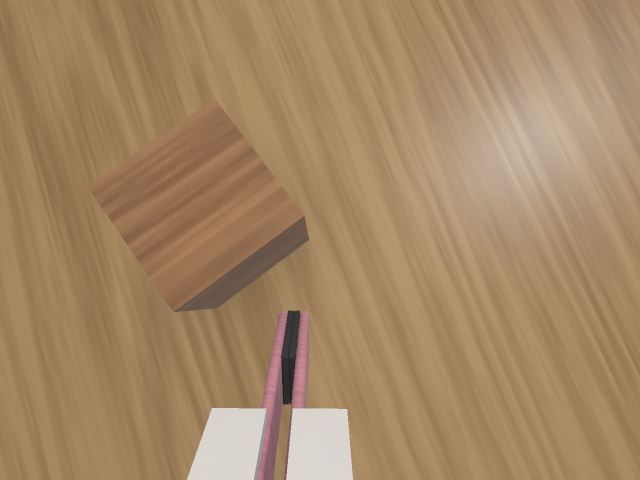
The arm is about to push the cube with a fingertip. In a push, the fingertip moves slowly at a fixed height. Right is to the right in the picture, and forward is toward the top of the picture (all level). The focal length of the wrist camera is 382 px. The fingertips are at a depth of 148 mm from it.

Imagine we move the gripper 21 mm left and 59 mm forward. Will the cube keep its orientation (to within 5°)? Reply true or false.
false
